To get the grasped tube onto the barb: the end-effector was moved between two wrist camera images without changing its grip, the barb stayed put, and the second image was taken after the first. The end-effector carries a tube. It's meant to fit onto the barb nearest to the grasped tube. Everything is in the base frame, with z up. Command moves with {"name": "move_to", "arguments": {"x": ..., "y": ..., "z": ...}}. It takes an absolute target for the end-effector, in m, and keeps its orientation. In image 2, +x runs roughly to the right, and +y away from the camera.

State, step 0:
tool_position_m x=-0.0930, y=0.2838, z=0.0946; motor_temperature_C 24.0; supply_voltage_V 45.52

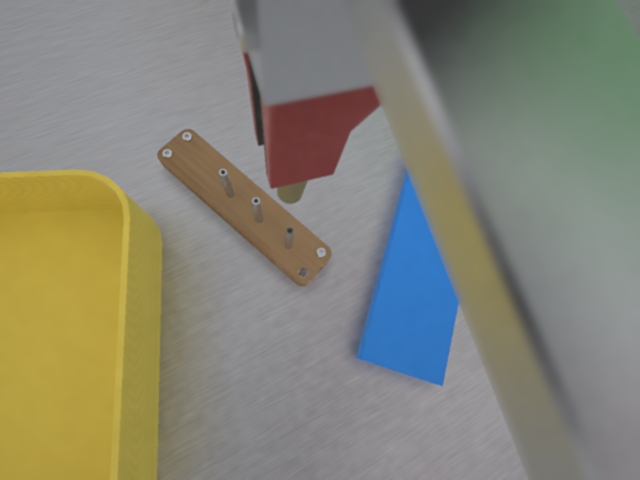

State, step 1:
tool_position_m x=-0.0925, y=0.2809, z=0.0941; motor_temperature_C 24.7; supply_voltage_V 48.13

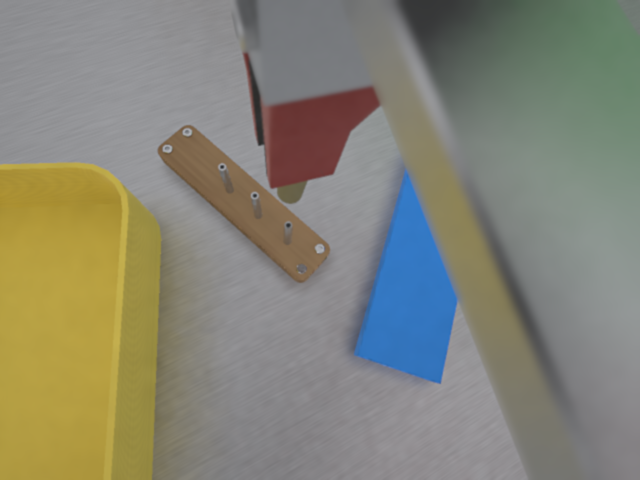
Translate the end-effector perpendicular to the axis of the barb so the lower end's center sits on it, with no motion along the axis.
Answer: {"name": "move_to", "arguments": {"x": -0.0930, "y": 0.2763, "z": 0.0941}}

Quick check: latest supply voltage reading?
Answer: 48.13 V

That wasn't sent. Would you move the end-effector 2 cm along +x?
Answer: {"name": "move_to", "arguments": {"x": -0.0725, "y": 0.2809, "z": 0.0941}}
